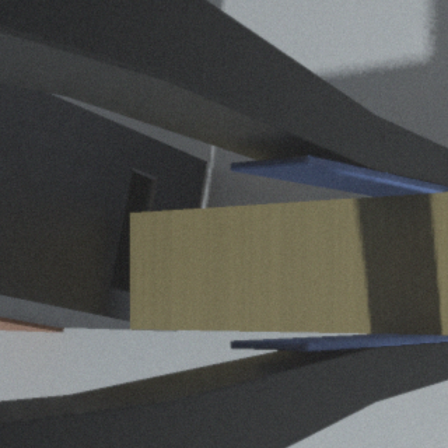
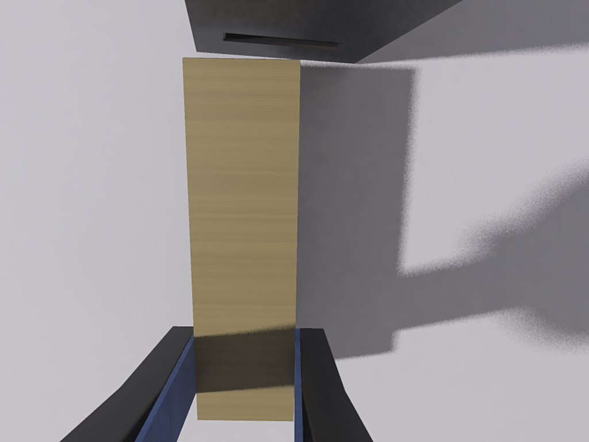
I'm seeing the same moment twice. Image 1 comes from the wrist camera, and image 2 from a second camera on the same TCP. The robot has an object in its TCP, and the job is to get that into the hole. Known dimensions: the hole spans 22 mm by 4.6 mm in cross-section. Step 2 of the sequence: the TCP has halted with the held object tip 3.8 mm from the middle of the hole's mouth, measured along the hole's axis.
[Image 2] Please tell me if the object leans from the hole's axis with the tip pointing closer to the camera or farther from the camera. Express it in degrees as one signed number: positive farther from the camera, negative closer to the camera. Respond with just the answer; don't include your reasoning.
0

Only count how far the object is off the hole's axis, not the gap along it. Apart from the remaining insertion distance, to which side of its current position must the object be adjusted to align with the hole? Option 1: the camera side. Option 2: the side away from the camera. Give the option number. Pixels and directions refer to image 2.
2

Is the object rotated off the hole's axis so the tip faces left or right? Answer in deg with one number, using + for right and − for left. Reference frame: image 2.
-1

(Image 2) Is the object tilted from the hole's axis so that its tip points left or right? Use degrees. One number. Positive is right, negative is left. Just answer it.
-1

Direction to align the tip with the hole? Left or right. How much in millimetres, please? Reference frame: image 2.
right, 7.8 mm

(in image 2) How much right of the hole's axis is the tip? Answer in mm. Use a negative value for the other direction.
-7.8

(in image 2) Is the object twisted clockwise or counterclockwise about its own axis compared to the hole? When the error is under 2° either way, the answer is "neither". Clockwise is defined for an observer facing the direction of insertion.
counterclockwise

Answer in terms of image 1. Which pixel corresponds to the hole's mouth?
(134, 231)

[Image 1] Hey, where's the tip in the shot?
(138, 271)

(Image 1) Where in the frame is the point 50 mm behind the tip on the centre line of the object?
(355, 266)

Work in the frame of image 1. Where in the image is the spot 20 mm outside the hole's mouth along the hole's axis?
(211, 228)

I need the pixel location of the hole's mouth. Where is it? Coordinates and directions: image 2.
(285, 42)

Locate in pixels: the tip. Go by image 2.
(242, 60)

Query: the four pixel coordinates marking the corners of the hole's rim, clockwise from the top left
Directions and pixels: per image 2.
(225, 33), (345, 43), (337, 49), (225, 40)

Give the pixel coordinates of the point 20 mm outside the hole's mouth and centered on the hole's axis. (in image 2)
(283, 151)

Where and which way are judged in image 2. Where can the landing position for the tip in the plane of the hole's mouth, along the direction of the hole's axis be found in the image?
(242, 37)

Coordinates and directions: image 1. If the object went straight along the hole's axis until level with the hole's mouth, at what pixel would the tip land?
(124, 271)
